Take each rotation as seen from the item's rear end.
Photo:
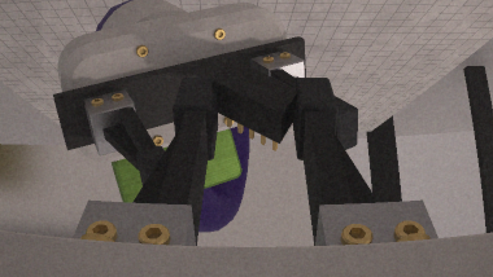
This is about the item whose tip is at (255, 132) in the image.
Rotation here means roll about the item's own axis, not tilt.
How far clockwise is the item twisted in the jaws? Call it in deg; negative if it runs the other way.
+30

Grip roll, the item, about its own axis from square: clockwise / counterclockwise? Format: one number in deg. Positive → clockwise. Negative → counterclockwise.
+30

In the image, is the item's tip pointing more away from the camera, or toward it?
away
